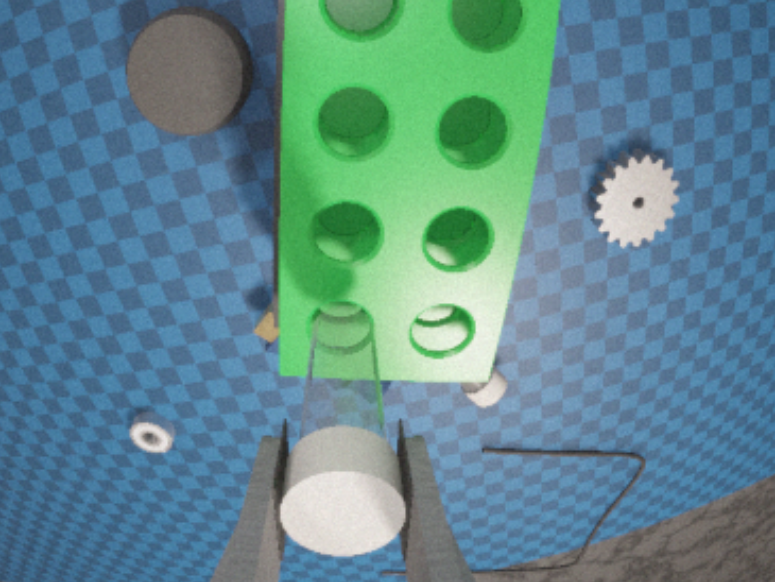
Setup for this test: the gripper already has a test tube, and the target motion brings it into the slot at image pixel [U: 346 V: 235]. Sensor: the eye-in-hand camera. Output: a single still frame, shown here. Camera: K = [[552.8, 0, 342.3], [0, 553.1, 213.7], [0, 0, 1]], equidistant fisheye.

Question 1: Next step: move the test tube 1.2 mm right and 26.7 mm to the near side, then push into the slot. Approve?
Not yet. Swing the test tube's rear end 10° to the far side, pivoting on its tip. Then make that move, and guide it straight in.
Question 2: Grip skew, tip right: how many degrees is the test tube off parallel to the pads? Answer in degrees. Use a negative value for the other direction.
0
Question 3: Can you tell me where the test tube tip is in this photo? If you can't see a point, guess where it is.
(342, 333)
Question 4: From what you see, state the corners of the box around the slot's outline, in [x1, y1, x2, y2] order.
[312, 203, 380, 264]
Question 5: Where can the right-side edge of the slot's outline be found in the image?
(380, 234)
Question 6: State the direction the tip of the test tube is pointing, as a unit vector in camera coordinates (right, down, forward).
[0.00, -0.24, 0.97]
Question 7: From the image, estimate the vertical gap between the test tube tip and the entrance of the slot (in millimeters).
12.7 mm
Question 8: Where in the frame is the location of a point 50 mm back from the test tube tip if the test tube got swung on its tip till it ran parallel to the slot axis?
(342, 458)
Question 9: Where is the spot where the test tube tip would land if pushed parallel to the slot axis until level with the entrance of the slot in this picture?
(342, 310)
